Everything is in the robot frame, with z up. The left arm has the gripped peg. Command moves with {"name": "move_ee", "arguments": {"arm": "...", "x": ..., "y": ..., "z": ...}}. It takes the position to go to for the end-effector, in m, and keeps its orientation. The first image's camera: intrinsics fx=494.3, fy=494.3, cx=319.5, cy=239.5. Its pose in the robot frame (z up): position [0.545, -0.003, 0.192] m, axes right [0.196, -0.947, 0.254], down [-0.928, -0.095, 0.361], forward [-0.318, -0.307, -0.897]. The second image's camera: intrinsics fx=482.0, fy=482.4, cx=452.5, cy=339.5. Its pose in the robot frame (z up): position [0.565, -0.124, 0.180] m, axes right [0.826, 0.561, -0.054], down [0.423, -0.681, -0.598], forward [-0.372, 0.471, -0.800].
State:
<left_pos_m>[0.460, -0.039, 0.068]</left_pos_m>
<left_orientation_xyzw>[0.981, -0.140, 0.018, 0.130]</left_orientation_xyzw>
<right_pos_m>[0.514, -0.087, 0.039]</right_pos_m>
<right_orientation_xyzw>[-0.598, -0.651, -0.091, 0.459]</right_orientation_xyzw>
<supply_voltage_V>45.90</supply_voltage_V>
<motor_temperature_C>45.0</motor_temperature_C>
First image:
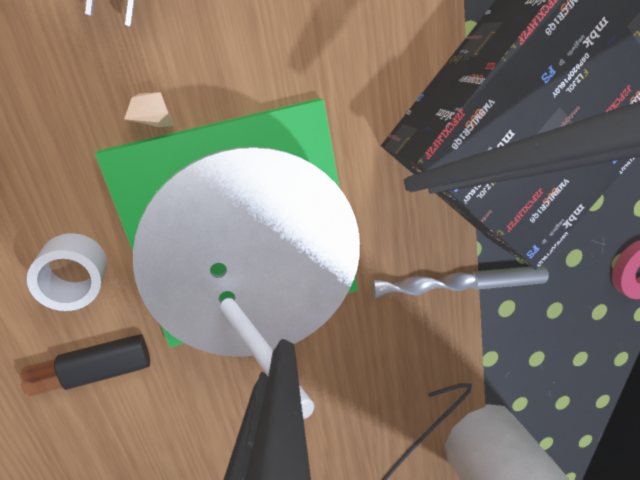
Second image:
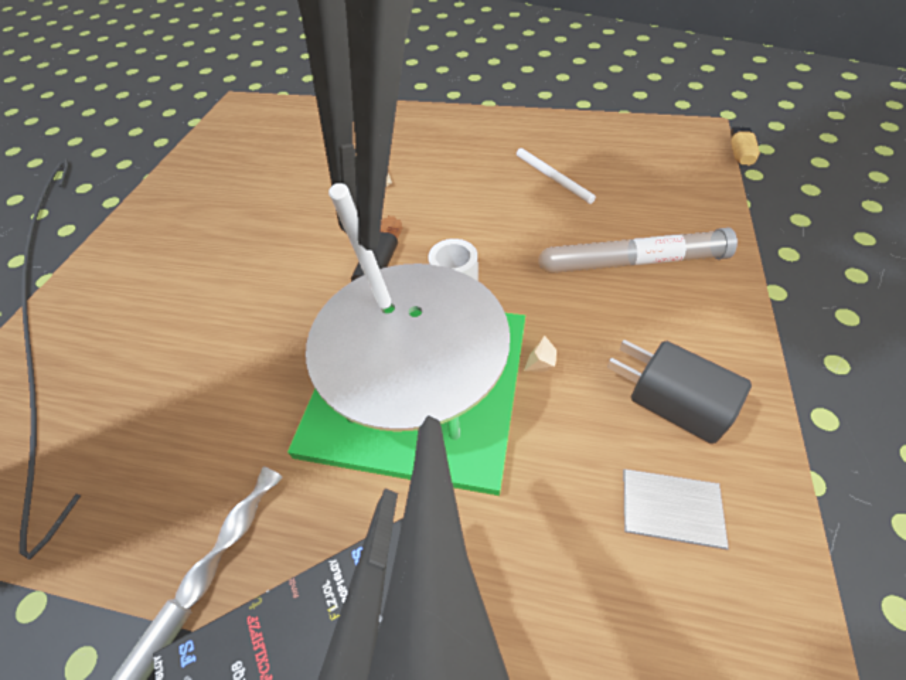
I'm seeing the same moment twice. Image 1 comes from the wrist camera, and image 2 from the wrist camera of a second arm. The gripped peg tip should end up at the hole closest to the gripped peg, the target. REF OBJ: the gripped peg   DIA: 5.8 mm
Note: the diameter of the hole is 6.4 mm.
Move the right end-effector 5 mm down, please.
{"name": "move_ee", "arguments": {"arm": "right", "x": 0.514, "y": -0.087, "z": 0.034}}
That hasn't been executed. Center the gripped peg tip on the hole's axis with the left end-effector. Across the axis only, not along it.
{"name": "move_ee", "arguments": {"arm": "left", "x": 0.461, "y": -0.039, "z": 0.068}}
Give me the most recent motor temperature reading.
45.0 C
